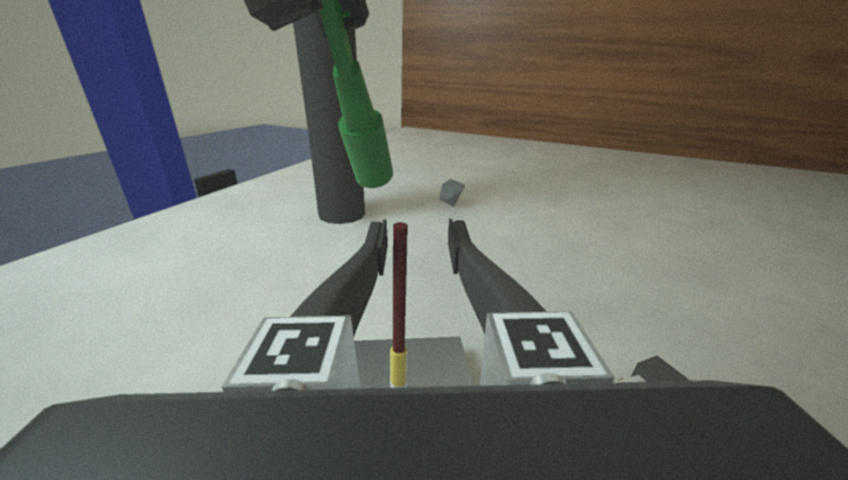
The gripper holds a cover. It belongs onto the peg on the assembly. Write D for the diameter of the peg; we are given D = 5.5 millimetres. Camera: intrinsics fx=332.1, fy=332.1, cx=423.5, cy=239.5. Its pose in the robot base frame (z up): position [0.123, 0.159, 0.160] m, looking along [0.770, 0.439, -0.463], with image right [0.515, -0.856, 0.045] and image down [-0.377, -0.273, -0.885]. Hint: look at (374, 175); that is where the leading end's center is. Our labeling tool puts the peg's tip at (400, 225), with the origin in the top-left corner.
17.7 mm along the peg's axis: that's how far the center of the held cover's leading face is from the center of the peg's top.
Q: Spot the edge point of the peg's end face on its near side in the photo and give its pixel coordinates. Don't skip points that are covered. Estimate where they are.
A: (400, 228)
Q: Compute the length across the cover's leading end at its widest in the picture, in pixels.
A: 38 px
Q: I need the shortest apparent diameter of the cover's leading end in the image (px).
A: 26 px
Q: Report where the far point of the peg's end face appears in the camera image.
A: (400, 222)
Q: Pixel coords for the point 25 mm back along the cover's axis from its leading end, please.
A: (357, 109)
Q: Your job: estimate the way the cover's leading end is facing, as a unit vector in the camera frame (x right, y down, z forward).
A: [0.07, 0.57, 0.82]
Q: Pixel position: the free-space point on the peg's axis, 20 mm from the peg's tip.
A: (401, 170)
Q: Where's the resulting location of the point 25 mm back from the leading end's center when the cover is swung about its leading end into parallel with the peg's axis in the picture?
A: (372, 94)
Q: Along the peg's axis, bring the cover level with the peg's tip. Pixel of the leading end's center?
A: (376, 222)
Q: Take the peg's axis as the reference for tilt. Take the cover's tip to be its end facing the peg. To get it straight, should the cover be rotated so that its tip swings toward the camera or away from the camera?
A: Toward the camera
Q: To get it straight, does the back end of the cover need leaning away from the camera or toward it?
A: Away from the camera
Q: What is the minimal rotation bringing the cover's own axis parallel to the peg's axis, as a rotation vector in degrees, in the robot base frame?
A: [-9, 27, 0]
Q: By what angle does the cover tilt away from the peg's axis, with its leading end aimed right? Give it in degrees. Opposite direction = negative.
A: 9
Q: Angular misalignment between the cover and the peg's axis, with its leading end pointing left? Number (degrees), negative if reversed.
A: -9
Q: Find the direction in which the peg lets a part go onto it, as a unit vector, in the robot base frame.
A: [0.00, 0.00, -1.00]
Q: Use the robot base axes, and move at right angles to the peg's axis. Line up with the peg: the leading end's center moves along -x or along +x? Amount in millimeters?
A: +x, 3.5 mm
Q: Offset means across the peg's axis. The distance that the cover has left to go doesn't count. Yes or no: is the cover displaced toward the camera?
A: No
